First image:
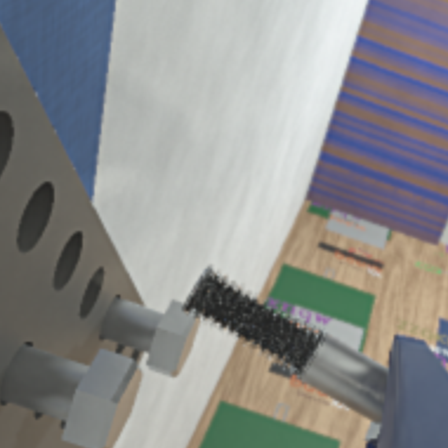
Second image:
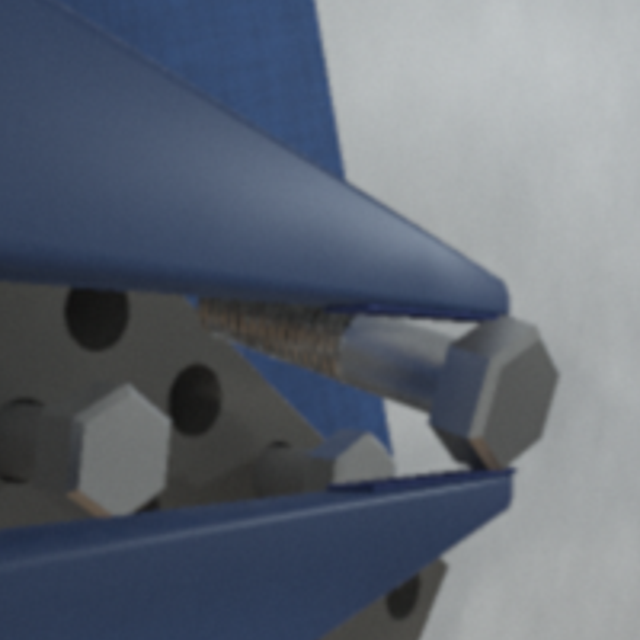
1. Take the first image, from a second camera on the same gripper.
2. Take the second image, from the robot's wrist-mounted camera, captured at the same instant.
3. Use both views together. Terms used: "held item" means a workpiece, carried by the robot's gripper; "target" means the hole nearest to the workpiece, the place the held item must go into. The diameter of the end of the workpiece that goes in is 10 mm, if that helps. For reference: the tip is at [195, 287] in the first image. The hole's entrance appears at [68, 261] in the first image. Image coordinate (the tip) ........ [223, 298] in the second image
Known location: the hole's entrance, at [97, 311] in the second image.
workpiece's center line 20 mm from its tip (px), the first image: [294, 345]
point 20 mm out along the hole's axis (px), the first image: [178, 298]
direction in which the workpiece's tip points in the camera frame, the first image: [-0.85, -0.51, -0.11]
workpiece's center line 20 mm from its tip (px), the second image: [342, 340]
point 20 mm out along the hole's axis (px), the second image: [208, 320]
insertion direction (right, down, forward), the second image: [-0.89, -0.09, 0.45]
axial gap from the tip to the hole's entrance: 22.2 mm
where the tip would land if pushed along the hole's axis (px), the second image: [100, 289]
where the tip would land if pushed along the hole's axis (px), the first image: [73, 245]

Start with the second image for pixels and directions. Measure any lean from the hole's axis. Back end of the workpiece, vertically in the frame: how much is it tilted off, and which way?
12°, down

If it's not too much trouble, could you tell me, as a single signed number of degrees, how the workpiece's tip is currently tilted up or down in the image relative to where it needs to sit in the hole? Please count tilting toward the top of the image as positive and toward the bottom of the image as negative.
+12°

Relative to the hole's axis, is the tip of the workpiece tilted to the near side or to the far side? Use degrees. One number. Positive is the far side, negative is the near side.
0
